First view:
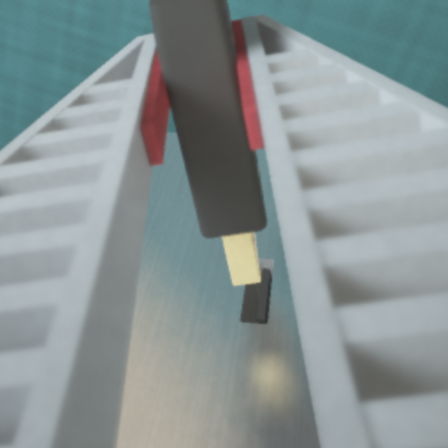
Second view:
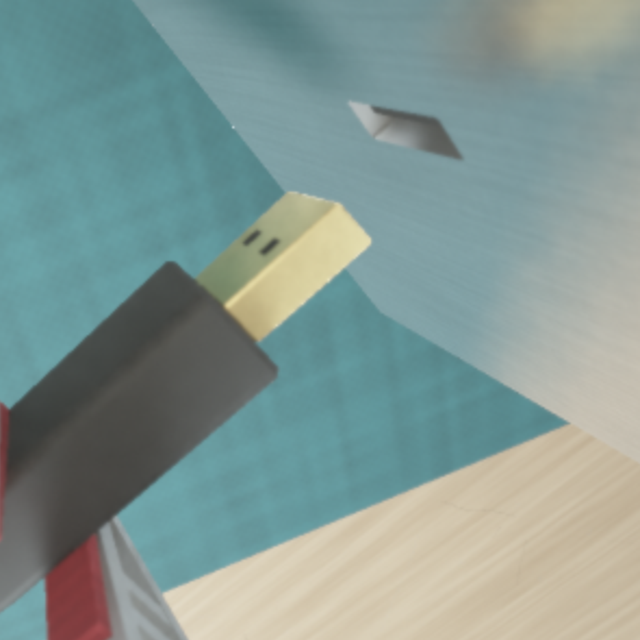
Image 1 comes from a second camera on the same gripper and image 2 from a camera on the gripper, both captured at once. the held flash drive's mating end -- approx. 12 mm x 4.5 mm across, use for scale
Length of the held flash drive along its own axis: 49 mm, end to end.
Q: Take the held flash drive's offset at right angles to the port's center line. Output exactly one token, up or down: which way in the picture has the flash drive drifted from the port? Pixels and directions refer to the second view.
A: down
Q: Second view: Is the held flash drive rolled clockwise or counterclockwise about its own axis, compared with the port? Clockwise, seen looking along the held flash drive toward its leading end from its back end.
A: counterclockwise
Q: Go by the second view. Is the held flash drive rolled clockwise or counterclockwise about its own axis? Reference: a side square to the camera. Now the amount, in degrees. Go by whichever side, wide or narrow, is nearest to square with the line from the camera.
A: 19° clockwise
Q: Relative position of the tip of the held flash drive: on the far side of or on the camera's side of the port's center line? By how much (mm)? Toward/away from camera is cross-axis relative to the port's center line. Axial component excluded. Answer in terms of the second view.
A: 0 mm
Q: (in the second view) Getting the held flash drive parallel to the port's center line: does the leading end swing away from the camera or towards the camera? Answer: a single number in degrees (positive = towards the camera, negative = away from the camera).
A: -2
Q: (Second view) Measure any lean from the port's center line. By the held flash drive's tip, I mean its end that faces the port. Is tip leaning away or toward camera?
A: toward
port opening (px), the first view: (257, 289)
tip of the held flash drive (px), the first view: (244, 254)
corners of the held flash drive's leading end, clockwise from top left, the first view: (229, 228), (254, 224), (261, 283), (233, 287)
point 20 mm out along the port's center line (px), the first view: (237, 201)
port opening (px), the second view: (402, 129)
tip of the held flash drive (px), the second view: (328, 213)
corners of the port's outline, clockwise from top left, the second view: (347, 101), (437, 117), (465, 161), (373, 138)
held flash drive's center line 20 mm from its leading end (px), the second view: (155, 369)
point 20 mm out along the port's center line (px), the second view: (224, 298)
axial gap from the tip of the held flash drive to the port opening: 9 mm
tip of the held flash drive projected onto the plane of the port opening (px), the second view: (410, 136)
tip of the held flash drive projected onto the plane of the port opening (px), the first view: (253, 291)
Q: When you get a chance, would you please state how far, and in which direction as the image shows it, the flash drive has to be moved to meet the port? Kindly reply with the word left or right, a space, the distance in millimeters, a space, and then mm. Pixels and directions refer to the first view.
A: right 1 mm
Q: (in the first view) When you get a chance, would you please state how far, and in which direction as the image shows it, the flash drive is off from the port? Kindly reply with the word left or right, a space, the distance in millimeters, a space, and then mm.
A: left 1 mm
